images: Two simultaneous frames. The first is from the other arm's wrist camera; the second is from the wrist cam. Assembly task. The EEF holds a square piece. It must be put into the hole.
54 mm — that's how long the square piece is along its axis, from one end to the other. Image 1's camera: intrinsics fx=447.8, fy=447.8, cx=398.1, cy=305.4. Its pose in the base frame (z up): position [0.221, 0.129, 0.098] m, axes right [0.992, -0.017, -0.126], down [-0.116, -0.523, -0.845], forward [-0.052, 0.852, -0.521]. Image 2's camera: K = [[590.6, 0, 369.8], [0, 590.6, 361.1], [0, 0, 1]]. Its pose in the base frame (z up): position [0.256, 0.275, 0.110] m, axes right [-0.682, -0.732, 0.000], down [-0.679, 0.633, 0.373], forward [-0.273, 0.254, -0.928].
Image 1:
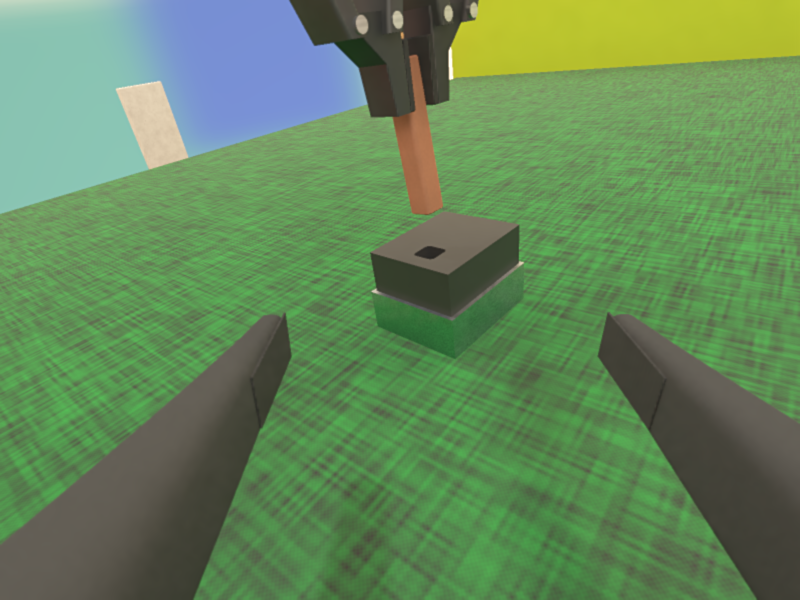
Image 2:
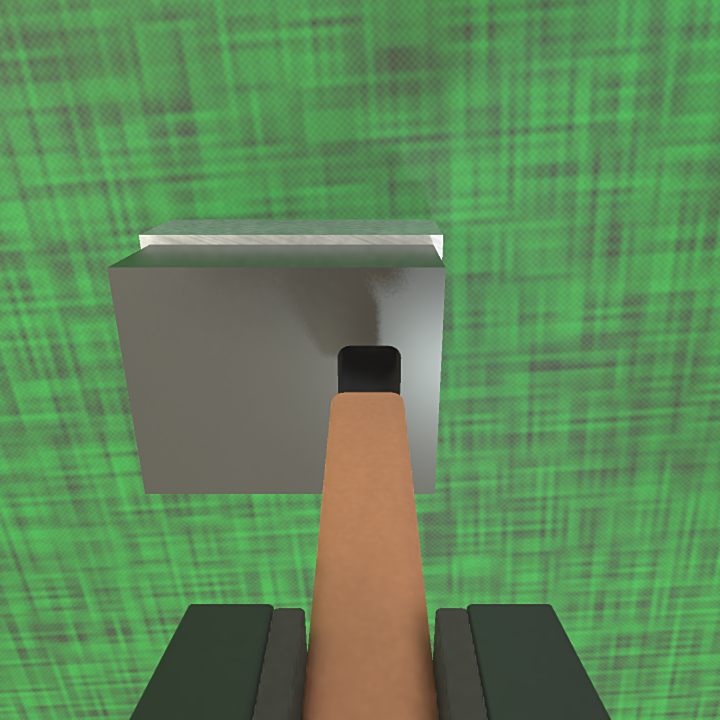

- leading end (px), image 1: [427, 210]
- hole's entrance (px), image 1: [429, 252]
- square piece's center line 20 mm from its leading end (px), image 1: [418, 159]
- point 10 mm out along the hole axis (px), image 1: [427, 230]
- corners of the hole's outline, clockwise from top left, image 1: [411, 254], [427, 245], [447, 249], [431, 260]
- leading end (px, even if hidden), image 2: [367, 421]
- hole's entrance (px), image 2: [369, 375]
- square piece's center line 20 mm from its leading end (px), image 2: [368, 522]
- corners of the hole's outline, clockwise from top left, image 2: [337, 345], [401, 345], [400, 403], [338, 403]
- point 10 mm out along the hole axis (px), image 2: [369, 400]
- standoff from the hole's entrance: 18.5 mm
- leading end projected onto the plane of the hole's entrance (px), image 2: [368, 370]
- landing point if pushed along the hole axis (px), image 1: [431, 252]
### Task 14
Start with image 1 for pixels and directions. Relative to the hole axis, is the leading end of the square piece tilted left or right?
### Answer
right
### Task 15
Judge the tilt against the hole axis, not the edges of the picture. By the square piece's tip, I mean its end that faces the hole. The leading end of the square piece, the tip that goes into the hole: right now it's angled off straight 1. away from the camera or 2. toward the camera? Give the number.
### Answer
2
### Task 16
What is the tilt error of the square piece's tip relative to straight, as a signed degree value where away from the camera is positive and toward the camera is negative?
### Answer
-4°
